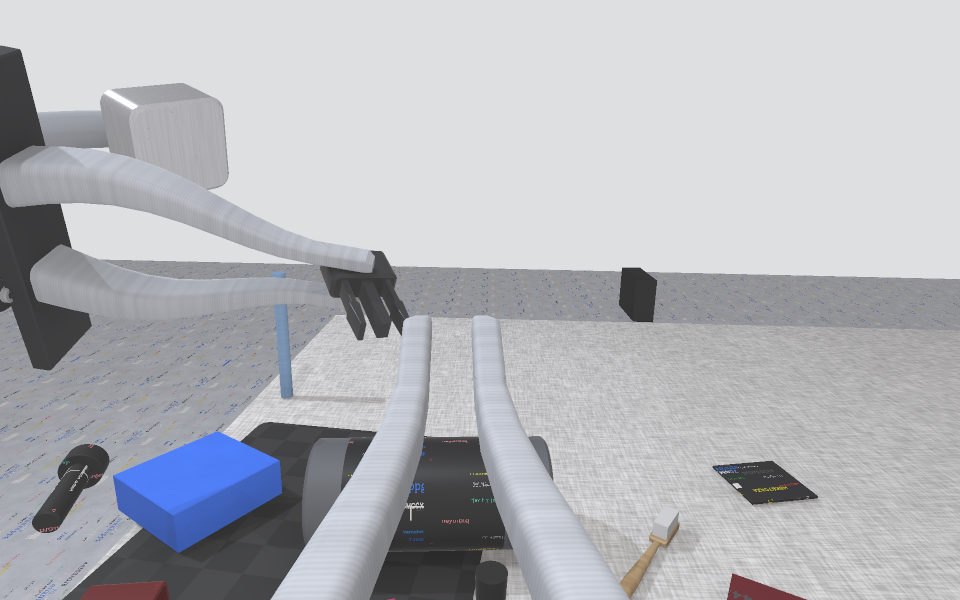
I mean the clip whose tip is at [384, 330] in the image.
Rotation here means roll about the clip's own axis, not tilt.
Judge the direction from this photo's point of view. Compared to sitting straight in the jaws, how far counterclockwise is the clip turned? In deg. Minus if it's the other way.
-5
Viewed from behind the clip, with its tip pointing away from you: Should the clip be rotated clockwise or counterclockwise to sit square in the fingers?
clockwise
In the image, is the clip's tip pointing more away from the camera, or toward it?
toward
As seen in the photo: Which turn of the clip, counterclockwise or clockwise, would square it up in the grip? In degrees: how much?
5 degrees counterclockwise
